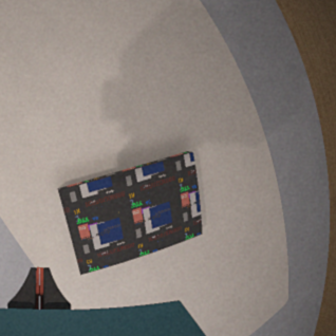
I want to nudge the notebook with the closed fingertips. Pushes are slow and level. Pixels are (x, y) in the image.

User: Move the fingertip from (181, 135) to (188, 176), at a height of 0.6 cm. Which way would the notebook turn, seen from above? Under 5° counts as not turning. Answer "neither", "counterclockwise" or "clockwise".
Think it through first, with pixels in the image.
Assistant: In the image, it goes mostly down.
The center of mass is at (137, 213).
The push's line passes right of the center of mass.
Pushing down, right of the center of mass, turns it clockwise.
Answer: clockwise
